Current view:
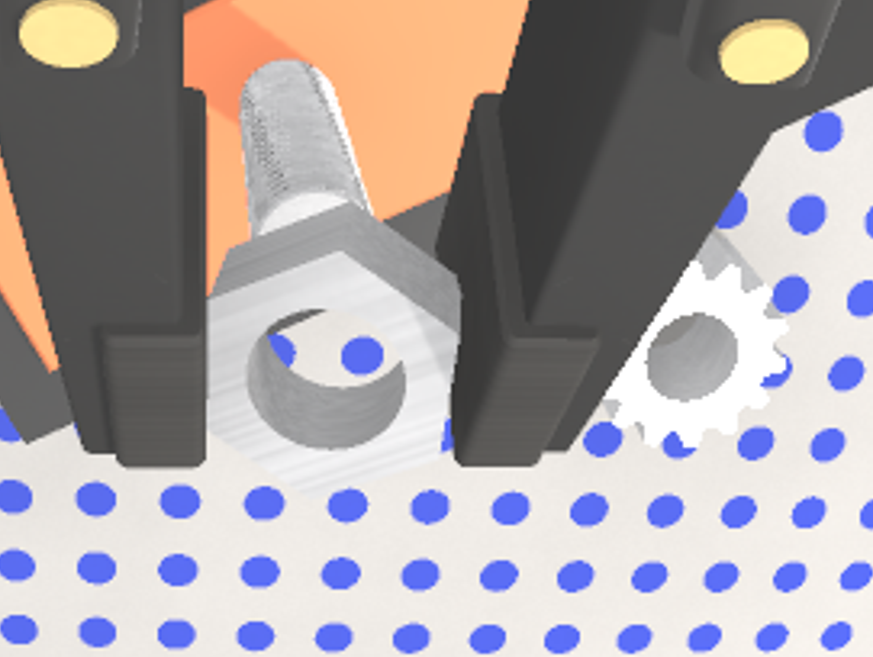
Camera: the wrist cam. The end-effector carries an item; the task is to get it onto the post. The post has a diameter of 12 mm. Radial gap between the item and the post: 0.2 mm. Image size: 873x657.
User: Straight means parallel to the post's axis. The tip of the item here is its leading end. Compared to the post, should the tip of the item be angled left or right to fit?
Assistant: Left.

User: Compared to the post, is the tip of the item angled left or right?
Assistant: Right.

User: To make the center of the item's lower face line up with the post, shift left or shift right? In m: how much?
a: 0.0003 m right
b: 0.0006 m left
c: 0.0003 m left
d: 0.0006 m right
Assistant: b

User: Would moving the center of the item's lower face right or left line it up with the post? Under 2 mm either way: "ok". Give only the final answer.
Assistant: ok
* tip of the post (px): [316, 248]
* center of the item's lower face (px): [338, 322]
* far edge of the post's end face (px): [327, 304]
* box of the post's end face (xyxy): [253, 190, 378, 305]
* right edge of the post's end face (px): [377, 236]
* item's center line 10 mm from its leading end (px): [325, 380]
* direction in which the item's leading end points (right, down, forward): [0.18, -0.51, 0.84]
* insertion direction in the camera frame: [0.00, -0.49, 0.87]
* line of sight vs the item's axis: 27°
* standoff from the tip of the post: 0.0144 m
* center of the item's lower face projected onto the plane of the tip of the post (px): [324, 255]
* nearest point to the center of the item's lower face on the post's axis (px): [329, 315]
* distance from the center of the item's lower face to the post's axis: 0.0010 m
